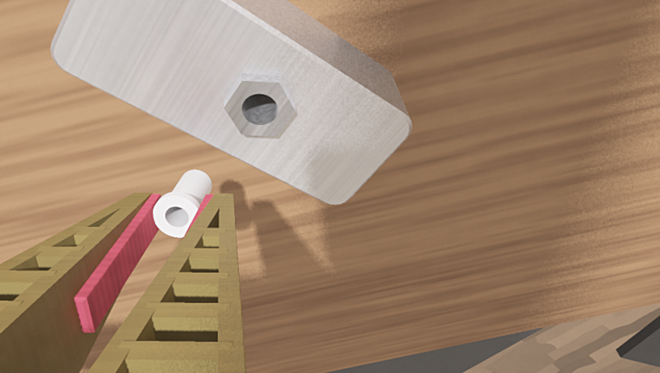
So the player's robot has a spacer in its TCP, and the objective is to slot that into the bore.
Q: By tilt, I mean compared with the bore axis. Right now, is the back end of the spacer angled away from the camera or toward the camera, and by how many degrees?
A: Toward the camera, 12.0 degrees
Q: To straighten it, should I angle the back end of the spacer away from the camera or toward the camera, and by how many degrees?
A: Away from the camera, 12.0 degrees
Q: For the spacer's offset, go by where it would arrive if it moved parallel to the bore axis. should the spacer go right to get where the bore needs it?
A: yes
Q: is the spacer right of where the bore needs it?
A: no
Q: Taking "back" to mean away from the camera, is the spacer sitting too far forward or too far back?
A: too far back
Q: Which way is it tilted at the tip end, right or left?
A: right
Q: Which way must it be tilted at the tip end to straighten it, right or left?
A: left
